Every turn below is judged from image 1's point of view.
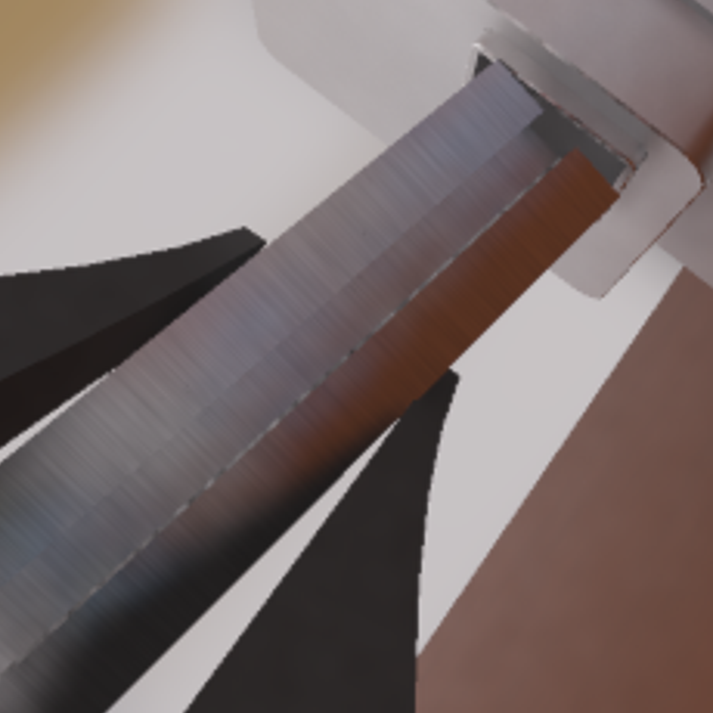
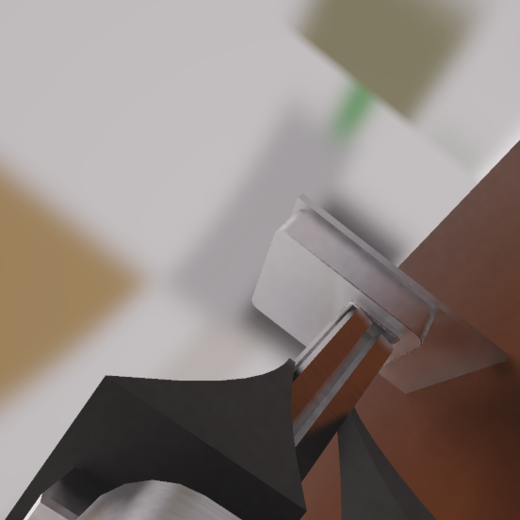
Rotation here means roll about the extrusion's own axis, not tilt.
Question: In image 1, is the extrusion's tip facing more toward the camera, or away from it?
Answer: away

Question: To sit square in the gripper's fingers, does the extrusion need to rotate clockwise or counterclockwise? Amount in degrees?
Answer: 9 degrees counterclockwise
